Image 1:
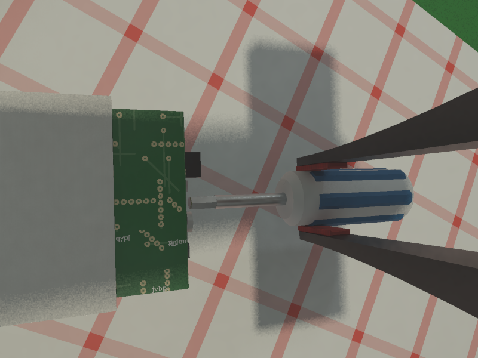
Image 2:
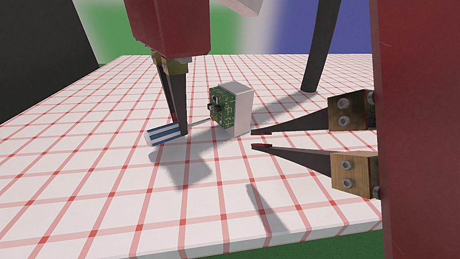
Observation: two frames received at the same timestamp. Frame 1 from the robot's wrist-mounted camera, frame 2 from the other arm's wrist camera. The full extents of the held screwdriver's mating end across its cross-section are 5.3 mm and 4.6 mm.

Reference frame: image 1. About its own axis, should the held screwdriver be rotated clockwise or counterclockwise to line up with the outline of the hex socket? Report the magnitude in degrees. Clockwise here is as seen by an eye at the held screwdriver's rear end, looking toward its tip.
Unclear from this view: probably between 11° clockwise and 22° counterclockwise. I'd look again from closer, or from another side.
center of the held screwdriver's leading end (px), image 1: (189, 203)
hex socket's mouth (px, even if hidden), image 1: (178, 203)
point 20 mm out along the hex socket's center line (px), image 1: (228, 201)
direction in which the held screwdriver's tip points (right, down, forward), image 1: [-0.93, 0.02, -0.36]
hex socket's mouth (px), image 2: (212, 118)
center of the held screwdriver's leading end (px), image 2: (210, 119)
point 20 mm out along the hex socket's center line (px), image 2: (201, 121)
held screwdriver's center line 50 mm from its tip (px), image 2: (181, 128)
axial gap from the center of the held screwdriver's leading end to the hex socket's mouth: 4 mm
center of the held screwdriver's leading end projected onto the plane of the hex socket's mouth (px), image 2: (212, 118)
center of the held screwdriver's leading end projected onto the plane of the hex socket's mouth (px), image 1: (178, 203)
